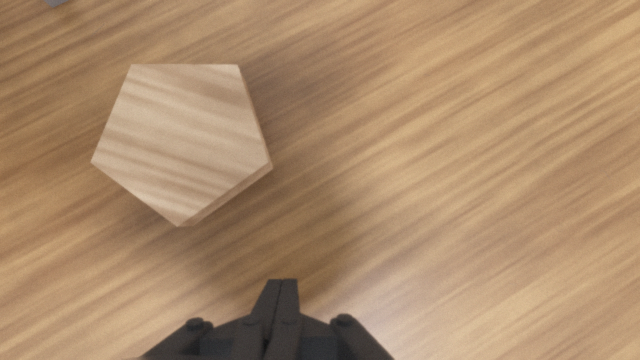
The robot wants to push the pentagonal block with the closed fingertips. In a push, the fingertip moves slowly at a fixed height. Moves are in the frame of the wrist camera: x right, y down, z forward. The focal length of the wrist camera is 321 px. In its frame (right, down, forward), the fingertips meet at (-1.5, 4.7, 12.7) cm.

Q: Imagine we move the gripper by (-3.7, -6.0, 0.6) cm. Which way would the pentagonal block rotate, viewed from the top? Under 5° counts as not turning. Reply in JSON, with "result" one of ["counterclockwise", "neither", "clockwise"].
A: {"result": "neither"}
